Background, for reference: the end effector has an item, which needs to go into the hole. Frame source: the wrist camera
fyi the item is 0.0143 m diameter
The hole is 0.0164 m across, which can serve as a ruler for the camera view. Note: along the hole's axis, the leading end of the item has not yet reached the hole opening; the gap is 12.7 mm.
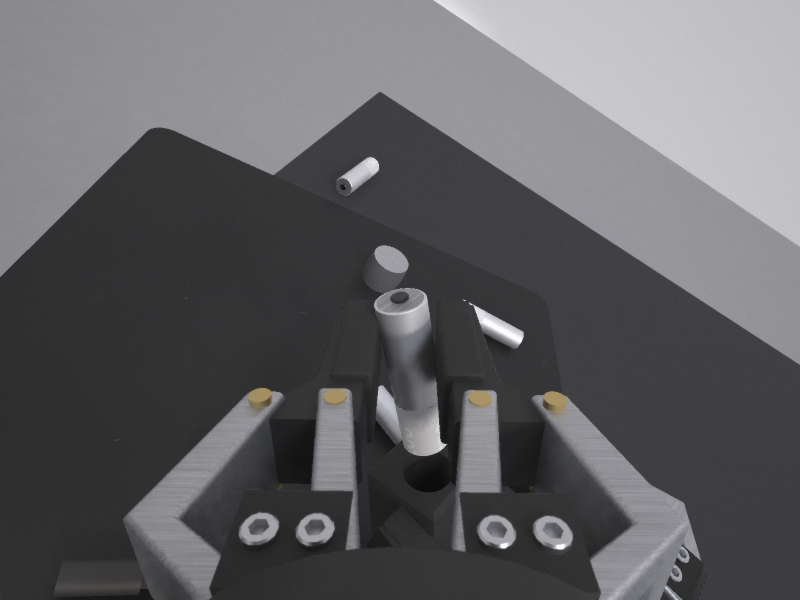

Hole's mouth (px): (427, 470)
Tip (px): (425, 439)
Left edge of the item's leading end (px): (403, 441)
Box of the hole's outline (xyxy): [402, 449, 452, 492]
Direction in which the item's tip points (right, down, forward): [0.15, 0.87, 0.47]
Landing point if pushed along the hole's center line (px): (424, 465)
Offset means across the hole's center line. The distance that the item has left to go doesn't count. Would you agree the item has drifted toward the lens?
No
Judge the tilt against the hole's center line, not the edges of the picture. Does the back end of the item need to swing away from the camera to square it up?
No
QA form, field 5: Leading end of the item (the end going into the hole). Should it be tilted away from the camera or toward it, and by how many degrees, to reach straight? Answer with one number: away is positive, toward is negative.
5.9°
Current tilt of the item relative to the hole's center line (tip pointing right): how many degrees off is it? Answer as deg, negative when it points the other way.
9.4
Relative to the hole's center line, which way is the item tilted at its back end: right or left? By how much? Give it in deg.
9.4° left
